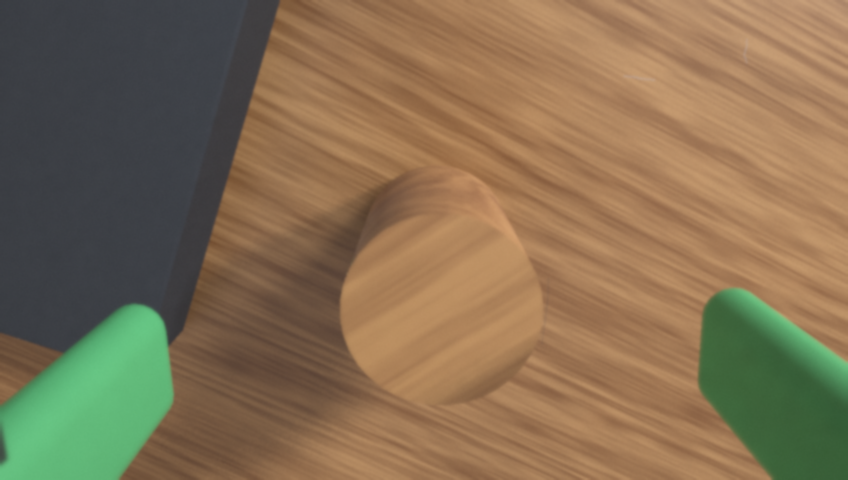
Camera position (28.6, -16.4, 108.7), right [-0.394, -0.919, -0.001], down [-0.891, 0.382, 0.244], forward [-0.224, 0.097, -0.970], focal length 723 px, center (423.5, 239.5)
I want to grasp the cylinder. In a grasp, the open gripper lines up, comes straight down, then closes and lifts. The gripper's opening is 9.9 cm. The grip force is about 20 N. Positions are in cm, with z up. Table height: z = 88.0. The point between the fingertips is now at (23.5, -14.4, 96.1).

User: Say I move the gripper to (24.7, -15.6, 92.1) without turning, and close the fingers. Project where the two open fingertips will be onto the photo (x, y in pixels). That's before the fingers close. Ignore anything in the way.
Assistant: (248, 230) and (667, 218)

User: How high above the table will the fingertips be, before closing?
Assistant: 4.1 cm

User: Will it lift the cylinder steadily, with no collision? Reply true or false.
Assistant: true

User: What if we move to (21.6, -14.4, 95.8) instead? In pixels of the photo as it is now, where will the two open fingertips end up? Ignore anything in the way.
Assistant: (221, 436) and (722, 423)

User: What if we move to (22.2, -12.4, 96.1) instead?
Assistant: (112, 456) and (620, 443)

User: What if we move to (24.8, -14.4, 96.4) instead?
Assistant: (131, 305) and (681, 290)
